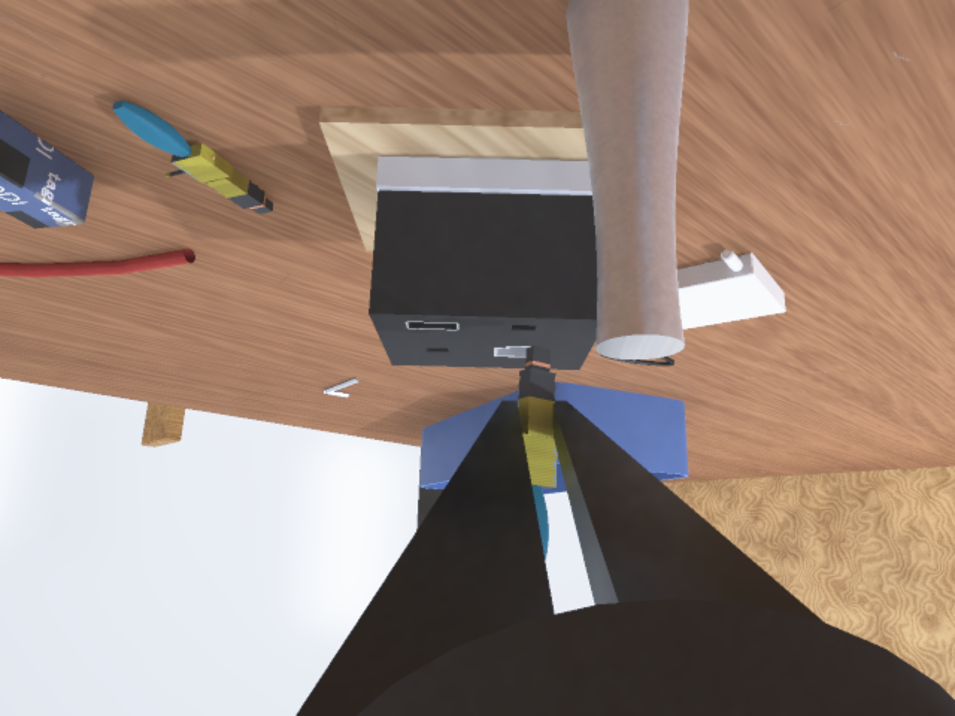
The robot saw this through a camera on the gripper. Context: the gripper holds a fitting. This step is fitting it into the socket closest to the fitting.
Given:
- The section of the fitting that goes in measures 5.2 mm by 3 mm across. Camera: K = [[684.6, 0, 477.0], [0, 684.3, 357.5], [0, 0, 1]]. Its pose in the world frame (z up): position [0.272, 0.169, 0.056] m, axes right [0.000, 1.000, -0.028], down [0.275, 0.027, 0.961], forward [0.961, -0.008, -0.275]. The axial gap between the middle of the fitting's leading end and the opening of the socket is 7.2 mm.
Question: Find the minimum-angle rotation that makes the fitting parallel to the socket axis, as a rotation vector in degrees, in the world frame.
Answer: [-2, 0, 0]
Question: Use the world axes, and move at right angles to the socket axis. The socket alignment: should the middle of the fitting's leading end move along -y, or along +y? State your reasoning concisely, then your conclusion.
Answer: Move right ≈ -3.9 mm, along [-0.07, 1.00, 0.00]
Move farther from the camera ≈ 5.6 mm, along [1.00, 0.07, 0.00]
y: -3.9 × 1.0 + 5.6 × 0.07 = -3.5 mm
Answer: -y
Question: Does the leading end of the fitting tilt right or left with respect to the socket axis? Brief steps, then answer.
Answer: Leading end at x=538, y=348
30 mm back along its center line: x=533, y=471
If it were straight, that would be at x=537, y=471
The difference has a component of 4.2 px left
At about 4.31 px/mm, that's 4.2 / 4.31 = 1.0 mm
Its tail end leans asin(1.0 / 30) = 2° that way, so its leading end points right
Answer: Right
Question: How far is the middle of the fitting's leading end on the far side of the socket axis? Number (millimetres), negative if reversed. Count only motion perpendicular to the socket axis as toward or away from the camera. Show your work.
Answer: Leading end at x=538, y=348, socket at x=523, y=328
Gap along the axis ≈ 7.2 mm
Pushed straight in, it lands at x=538, y=320
Its miss has a component of 7.2 px closer to the camera
Scale that way ≈ 1.28 px/mm
Offset = 7.2 / 1.28 = 5.6 mm
Answer: -5.6
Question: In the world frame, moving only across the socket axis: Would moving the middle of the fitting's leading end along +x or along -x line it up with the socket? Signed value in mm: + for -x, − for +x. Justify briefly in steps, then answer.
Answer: Move right ≈ -3.9 mm, along [-0.07, 1.00, 0.00]
Move farther from the camera ≈ 5.6 mm, along [1.00, 0.07, 0.00]
x: -3.9 × -0.07 + 5.6 × 1.0 = 5.9 mm
Answer: -5.9
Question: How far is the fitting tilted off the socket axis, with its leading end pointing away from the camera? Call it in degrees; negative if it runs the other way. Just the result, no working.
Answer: 1
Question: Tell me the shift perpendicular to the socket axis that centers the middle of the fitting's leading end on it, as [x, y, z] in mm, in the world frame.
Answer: [5.9, -3.4, 0.0]
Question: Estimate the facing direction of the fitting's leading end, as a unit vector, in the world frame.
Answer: [0.01, 0.03, -1.00]
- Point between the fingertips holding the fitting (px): x=533, y=411
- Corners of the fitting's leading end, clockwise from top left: x=526, y=348, x=533, y=345, x=550, y=349, x=543, y=352
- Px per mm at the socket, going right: 3.9
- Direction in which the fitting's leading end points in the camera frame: [0.06, -0.96, 0.28]
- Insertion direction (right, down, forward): [0.03, -0.96, 0.28]
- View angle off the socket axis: 71 degrees
